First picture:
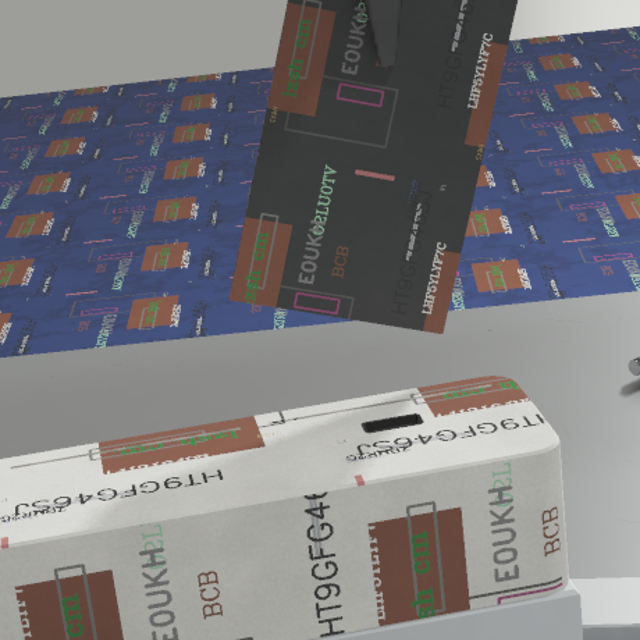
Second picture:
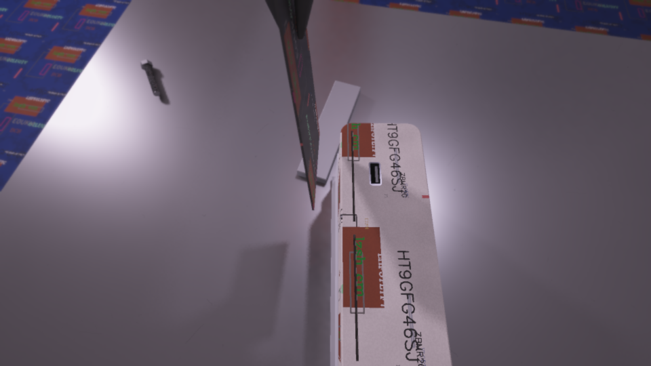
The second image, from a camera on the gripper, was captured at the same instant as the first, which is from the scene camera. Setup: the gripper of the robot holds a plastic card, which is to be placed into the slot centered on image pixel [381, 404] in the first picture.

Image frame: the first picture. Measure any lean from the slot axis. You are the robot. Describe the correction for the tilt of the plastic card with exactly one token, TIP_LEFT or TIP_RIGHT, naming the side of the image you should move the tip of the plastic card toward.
TIP_RIGHT

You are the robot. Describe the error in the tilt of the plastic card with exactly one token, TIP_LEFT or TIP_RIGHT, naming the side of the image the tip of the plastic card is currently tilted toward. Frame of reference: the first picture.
TIP_LEFT

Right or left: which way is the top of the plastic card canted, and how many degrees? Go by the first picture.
Right, 18 degrees

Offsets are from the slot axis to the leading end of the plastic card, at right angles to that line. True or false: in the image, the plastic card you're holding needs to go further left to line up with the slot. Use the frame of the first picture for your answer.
False

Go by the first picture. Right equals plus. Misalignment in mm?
-8.4 mm

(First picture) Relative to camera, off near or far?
Far

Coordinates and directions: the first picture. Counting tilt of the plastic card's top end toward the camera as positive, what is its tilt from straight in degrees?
-9°

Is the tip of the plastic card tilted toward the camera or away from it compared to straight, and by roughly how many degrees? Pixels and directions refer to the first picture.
Toward the camera, 9°
